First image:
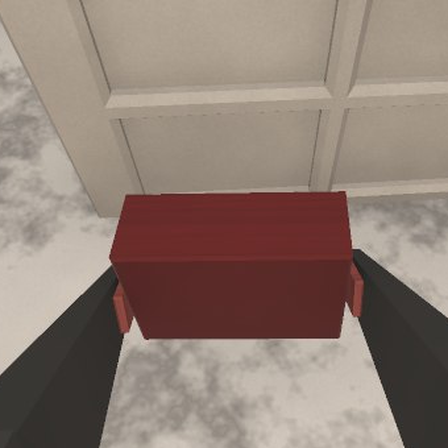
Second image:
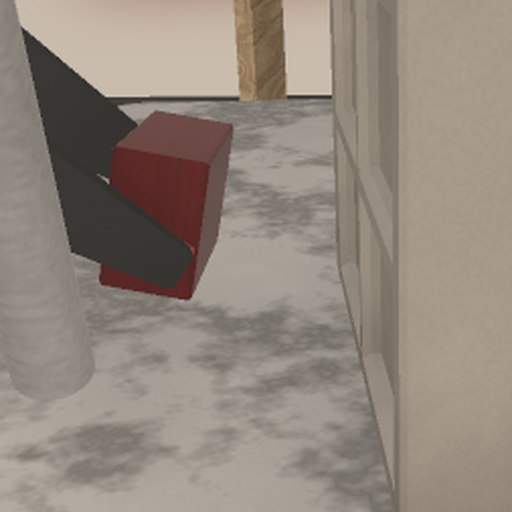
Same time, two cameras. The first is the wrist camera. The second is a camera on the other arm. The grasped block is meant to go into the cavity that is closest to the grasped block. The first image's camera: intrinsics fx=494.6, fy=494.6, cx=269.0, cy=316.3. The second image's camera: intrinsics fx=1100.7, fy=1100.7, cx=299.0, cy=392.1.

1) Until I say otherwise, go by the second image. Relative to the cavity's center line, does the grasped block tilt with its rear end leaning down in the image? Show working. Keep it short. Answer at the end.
Leading end at (214, 207)
20 mm back along its center line: (132, 192)
If it were straight, that would be at (131, 211)
The difference has a component of 19.1 px up in the image
At about 4.19 px/mm, that's 19.1 / 4.19 = 4.6 mm
Its rear end leans asin(4.6 / 20) = 13° that way, so its leading end points down in the image
Answer: No

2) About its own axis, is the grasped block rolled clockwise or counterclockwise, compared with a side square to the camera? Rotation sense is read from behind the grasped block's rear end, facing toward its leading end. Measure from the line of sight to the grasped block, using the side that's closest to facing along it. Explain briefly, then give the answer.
Across its leading end, its midline runs from (205, 266) to (223, 145)
Square to the camera, that would run from (204, 268) to (224, 144)
So it's rolled about 14° clockwise
Answer: Clockwise

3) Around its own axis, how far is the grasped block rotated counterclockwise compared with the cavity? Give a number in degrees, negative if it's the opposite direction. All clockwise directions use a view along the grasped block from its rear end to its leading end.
+3

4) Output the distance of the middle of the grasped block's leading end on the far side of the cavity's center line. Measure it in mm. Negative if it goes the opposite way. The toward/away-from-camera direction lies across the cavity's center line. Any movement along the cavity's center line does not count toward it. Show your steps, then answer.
The second image: leading end at (214, 207), cavity at (347, 231)
The first image: leading end at (240, 238), cavity at (225, 164)
Let g be the gap along the axis, d the offset away from the second image's camera, and s the offset downward in the second image
s ≈ -7.8 mm
In the second image it looks 32.1 mm out along the axis: 1.0 g + 0.07 d = 32.1
In the first image it looks 2.7 mm across the axis (right is positive): -0.95 d + 0.31 s = 2.7
Solving: g = 32.5 mm, d = -5.4 mm
Answer: -5.4

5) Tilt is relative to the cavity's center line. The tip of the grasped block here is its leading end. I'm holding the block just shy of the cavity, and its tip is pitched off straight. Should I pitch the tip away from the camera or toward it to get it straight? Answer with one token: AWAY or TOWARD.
AWAY

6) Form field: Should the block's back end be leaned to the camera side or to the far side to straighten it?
The back end should be leaned 2° to the camera side.

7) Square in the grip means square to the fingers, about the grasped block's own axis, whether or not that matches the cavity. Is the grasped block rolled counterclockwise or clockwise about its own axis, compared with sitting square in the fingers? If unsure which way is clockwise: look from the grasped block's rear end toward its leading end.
Counterclockwise

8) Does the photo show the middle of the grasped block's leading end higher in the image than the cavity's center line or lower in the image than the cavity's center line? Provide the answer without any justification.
Higher

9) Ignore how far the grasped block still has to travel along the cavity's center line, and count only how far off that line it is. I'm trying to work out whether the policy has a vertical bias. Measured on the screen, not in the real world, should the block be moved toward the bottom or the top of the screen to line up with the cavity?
Bottom
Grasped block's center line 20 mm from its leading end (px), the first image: (236, 299)
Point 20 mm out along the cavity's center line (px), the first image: (228, 219)
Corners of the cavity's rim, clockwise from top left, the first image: (118, 124), (322, 115), (309, 195), (145, 204)
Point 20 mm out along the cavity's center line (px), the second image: (267, 236)
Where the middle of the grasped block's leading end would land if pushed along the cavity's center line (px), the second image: (348, 199)
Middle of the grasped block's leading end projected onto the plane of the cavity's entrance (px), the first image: (233, 142)

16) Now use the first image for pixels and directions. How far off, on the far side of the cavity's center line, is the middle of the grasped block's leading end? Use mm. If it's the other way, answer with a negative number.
-9.0
